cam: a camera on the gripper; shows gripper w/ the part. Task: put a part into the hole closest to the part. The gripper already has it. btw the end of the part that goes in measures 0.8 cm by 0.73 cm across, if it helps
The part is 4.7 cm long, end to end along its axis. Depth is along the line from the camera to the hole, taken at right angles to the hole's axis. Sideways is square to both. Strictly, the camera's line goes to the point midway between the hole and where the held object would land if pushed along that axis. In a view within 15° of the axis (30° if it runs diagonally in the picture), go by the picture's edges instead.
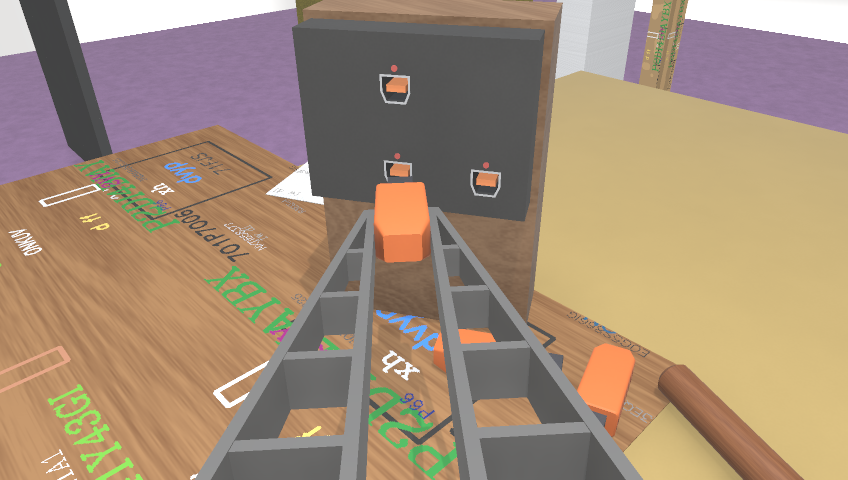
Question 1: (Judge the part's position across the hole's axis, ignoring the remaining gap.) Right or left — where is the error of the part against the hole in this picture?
Right
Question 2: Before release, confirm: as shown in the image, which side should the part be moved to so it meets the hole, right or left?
Left
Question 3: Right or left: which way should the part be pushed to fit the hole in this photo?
It should be pushed to the left.
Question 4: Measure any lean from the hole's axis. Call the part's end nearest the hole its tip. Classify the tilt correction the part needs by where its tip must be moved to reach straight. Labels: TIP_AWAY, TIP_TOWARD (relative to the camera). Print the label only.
TIP_TOWARD
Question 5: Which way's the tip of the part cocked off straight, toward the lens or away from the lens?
Away
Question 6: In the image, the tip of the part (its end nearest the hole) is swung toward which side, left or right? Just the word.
left
